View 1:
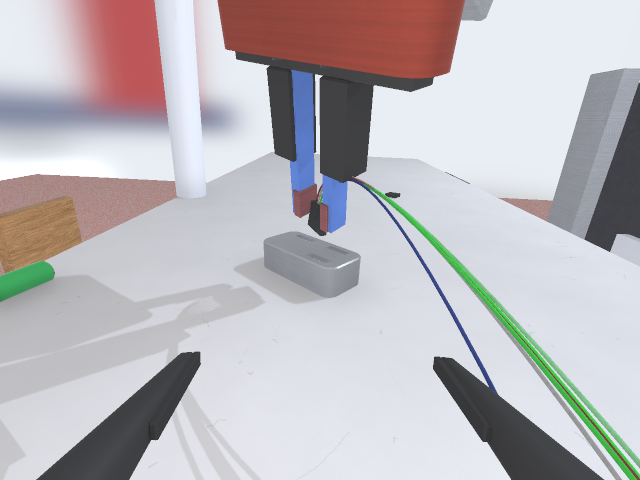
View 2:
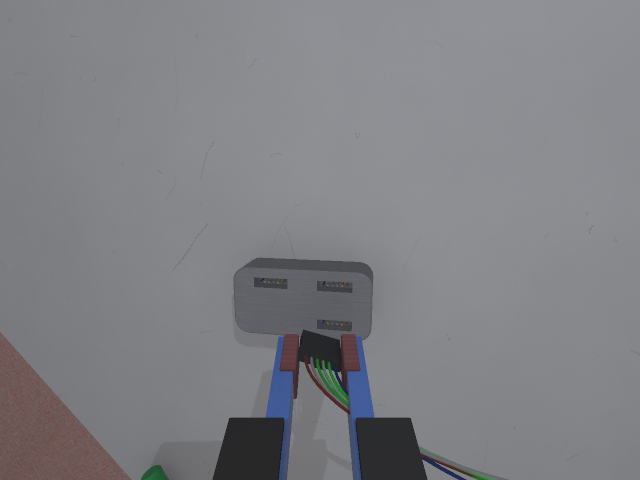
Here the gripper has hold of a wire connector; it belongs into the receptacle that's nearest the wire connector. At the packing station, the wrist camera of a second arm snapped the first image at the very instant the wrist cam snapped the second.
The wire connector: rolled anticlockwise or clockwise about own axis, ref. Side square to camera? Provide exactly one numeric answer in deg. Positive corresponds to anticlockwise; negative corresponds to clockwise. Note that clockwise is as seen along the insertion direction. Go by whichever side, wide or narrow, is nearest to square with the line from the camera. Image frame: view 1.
33
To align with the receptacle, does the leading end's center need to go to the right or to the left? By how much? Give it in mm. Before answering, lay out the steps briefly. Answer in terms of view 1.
Leading end at (316, 230), receptacle at (318, 257)
Gap along the axis ≈ 19.0 mm
Pushed straight in, it lands at (315, 255)
Its miss has a component of 2.8 px to the left
Scale that way ≈ 1.41 px/mm
Offset = 2.8 / 1.41 = 2.0 mm
Answer: 2.0 mm right
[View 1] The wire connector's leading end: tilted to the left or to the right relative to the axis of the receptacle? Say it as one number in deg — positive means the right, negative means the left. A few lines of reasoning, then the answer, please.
Leading end at (316, 230)
10 mm back along its center line: (318, 217)
If it were straight, that would be at (317, 216)
The difference has a component of 1.8 px to the right
At about 1.47 px/mm, that's 1.8 / 1.47 = 1.2 mm
Its tail end leans asin(1.2 / 10) = 7° that way, so its leading end points to the left
Answer: -7
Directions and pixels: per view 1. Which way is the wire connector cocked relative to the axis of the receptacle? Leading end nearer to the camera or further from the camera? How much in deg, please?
7° further
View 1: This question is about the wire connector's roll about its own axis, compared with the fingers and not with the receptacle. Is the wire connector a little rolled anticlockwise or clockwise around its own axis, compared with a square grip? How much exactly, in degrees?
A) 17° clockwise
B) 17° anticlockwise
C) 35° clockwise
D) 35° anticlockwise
A
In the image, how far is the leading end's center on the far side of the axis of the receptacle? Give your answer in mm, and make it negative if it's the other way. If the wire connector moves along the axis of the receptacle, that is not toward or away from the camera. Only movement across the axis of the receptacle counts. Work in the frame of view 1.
4.3
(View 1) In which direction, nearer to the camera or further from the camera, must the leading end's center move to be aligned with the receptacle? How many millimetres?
4.3 mm nearer
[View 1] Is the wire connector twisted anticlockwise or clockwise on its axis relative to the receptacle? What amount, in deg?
17° clockwise
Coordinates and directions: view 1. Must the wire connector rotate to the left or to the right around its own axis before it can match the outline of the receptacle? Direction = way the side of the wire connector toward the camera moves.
Right
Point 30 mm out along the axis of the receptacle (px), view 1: (320, 216)
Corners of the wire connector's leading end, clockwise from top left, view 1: (307, 224), (313, 224), (326, 235), (319, 236)
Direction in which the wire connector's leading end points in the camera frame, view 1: [-0.16, 0.88, 0.45]
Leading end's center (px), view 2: (320, 339)
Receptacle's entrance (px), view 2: (334, 325)
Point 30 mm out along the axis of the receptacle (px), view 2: (325, 355)
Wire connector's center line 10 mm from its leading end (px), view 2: (320, 350)
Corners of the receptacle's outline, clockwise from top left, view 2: (316, 319), (351, 321), (351, 331), (316, 328)
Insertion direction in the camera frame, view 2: [0.17, -0.19, 0.97]
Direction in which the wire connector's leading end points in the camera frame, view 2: [0.00, -0.20, 0.98]
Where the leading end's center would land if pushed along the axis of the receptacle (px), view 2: (326, 321)
